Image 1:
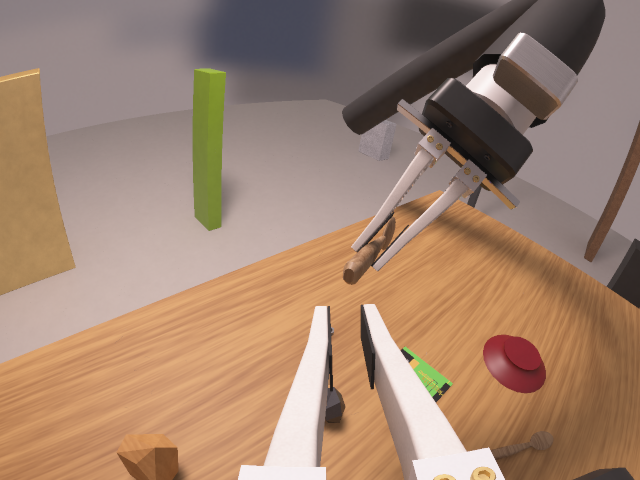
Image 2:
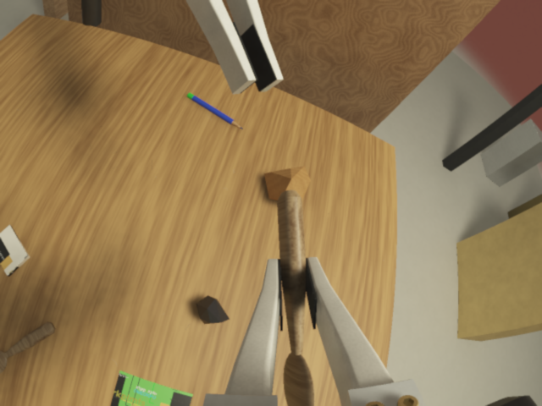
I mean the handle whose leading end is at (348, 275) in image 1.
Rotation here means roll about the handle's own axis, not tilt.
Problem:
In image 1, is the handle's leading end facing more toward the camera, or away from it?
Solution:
toward
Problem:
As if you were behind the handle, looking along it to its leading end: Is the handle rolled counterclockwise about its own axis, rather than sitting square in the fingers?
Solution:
no
